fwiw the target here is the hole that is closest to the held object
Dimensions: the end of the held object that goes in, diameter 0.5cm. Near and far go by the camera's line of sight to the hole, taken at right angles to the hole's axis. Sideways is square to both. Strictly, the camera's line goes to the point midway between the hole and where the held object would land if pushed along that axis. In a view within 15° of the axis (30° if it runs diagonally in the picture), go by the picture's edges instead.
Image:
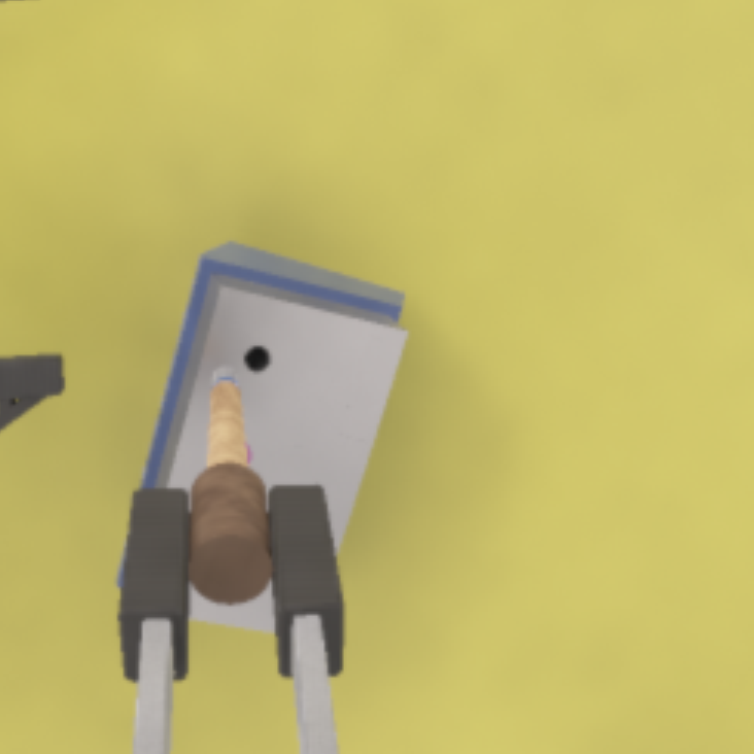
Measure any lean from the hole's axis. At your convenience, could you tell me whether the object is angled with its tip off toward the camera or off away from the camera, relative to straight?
Toward
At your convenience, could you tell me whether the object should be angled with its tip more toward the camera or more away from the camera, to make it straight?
Away
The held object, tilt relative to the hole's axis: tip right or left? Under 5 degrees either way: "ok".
right
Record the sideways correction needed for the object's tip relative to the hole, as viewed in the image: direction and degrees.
Left, 10.5°
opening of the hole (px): (257, 359)
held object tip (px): (225, 377)
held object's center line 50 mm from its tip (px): (228, 511)
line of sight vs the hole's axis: 18.4 degrees
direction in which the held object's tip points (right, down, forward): [-0.01, -0.46, 0.89]
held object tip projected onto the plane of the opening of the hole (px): (224, 376)
